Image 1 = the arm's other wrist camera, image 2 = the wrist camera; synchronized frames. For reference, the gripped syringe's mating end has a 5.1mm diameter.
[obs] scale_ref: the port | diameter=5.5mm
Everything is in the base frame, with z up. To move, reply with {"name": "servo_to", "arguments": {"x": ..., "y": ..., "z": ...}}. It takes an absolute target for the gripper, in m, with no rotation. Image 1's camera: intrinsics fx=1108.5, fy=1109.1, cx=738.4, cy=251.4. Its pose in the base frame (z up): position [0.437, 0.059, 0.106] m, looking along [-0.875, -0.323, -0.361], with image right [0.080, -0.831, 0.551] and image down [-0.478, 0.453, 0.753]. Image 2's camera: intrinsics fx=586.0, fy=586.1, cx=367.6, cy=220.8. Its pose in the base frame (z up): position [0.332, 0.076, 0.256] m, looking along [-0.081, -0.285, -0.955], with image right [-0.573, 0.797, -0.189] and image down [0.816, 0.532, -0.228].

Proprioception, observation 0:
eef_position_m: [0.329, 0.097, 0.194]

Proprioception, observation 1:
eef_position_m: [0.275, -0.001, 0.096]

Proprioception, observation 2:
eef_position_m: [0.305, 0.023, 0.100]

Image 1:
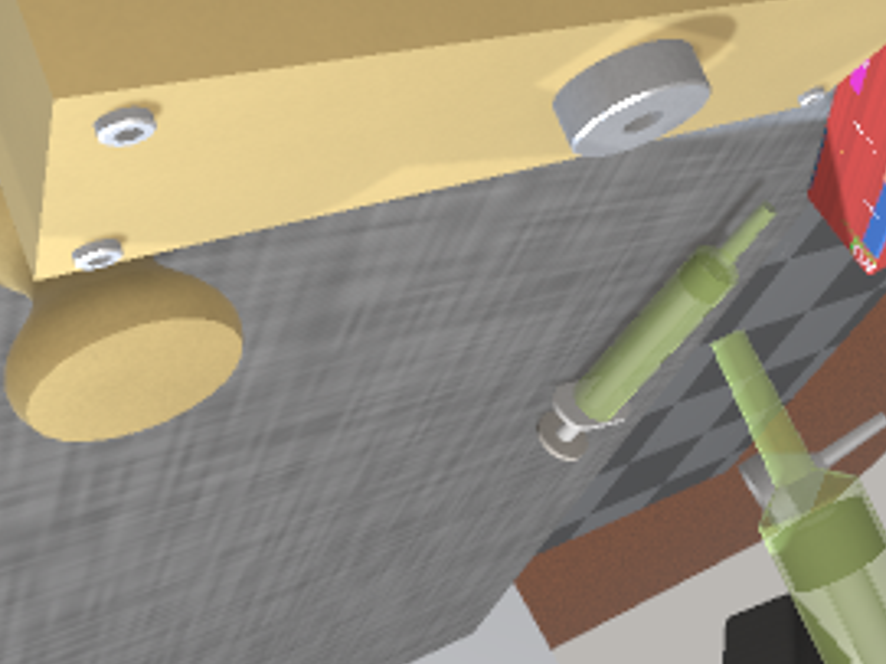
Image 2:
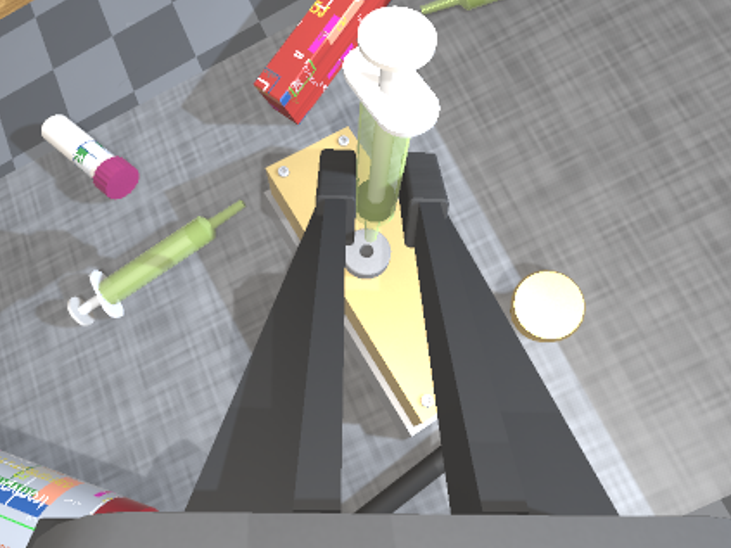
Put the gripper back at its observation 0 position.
{"name": "servo_to", "arguments": {"x": 0.329, "y": 0.097, "z": 0.194}}
